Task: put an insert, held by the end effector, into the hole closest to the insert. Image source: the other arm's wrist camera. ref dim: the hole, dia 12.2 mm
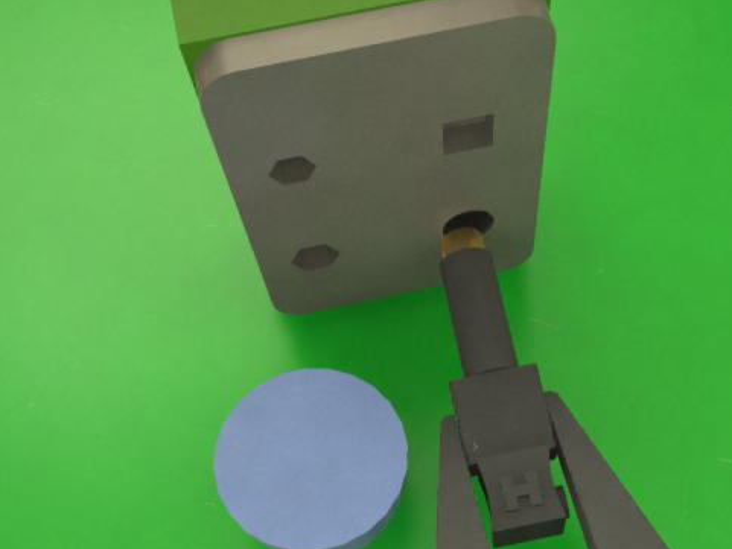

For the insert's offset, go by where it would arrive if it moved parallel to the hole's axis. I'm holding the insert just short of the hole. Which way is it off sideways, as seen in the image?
Left.

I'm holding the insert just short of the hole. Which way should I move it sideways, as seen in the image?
Right.

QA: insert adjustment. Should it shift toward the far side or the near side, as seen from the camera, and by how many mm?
Near side, 4 mm

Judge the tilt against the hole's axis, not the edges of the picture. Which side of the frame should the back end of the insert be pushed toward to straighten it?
Right

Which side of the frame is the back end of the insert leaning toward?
Left
